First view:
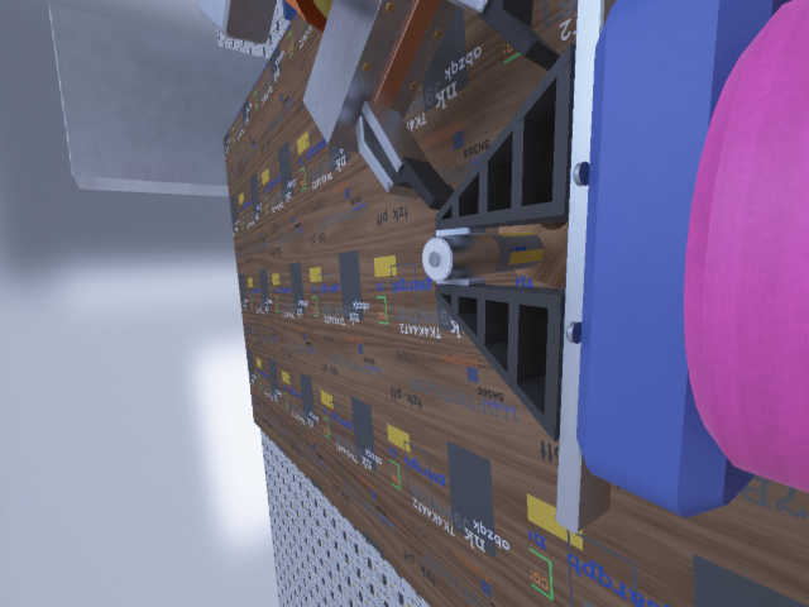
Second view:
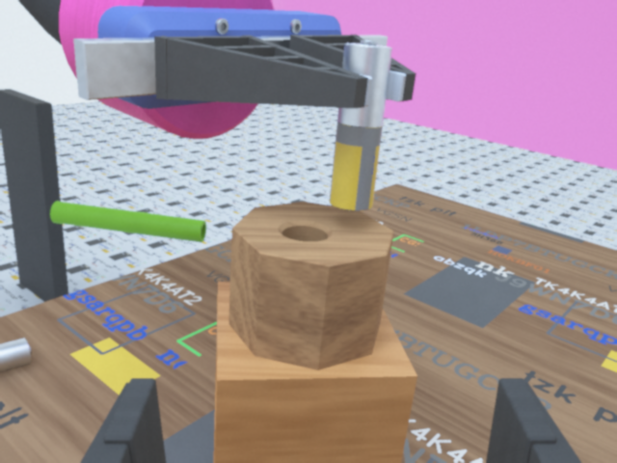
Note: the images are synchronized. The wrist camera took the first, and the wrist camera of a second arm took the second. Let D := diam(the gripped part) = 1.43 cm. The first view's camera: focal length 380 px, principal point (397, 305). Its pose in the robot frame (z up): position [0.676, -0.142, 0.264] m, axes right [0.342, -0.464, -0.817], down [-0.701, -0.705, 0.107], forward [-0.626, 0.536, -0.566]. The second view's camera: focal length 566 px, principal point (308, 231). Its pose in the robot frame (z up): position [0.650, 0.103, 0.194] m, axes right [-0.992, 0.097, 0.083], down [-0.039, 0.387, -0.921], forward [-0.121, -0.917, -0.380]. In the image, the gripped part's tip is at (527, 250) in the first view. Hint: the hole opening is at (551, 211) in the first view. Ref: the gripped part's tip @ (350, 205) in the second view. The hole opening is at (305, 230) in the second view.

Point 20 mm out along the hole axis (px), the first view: (519, 209)
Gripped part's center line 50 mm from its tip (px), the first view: (435, 259)
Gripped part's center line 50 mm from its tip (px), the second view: (368, 45)
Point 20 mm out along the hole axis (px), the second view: (310, 170)
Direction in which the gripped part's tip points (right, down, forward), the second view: [-0.08, 0.94, 0.33]
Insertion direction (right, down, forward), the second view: [-0.08, 0.92, 0.38]
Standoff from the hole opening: 8 mm
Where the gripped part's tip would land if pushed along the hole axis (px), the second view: (348, 226)
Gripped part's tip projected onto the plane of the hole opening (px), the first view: (539, 249)
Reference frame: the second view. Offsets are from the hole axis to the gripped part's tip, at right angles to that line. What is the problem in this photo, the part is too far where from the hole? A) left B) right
B
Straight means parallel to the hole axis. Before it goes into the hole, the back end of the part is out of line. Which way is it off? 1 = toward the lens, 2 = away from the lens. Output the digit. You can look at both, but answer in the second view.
2
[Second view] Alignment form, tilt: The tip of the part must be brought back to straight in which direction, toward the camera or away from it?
The tip must be brought back 3° away from the camera.
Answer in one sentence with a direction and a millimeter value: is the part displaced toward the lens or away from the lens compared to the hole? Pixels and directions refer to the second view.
It is displaced 8 mm away from the lens.
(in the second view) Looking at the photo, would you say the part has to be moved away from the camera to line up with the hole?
No
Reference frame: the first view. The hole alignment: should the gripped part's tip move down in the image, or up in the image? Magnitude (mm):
Up, 15 mm
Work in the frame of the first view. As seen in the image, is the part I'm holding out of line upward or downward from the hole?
downward
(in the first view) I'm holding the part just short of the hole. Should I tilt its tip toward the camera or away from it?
Toward the camera.
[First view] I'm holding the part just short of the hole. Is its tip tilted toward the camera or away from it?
Away from the camera.
